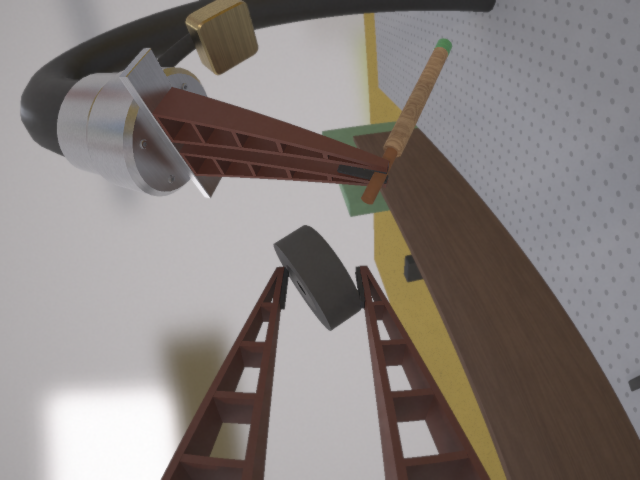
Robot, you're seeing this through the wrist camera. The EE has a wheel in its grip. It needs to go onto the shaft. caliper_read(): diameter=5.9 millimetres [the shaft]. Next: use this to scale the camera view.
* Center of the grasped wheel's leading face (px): (332, 267)
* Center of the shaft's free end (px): (367, 200)
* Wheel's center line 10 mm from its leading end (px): (312, 280)
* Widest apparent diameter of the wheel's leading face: 102 px
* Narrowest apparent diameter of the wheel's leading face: 20 px
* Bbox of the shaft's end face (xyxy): [361, 196, 373, 204]
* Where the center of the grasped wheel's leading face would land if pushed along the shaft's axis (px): (366, 202)
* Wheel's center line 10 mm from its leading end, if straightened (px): (321, 288)
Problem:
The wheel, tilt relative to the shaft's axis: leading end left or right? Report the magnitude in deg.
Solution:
Right, 28°
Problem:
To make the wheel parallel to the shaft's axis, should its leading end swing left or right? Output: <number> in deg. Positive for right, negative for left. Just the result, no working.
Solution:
-28
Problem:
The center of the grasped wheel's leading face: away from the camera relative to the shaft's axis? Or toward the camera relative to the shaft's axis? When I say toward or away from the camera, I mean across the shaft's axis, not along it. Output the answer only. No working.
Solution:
Away
